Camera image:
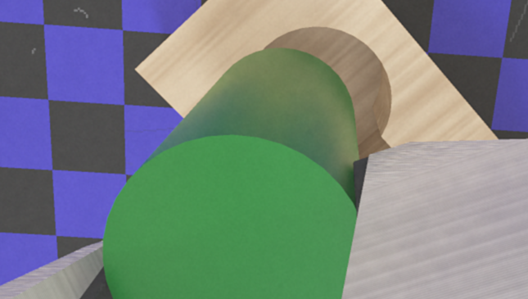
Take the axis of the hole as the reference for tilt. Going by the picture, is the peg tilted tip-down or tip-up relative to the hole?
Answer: tip-down
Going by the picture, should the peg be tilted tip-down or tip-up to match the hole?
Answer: tip-up
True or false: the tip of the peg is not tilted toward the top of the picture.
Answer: True
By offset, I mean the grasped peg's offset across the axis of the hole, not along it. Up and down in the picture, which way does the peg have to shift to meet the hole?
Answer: Up
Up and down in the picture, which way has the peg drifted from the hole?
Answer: Down
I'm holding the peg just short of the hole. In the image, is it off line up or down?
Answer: down
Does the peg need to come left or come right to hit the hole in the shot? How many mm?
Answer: Right, 7.5 mm
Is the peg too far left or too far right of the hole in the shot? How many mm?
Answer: Left, 7.5 mm
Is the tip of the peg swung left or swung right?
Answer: It's swung right.
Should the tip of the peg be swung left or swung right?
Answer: It should be swung left.
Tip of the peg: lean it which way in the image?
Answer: Left
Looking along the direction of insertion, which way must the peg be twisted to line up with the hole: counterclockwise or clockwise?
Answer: counterclockwise
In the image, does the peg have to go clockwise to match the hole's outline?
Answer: No.
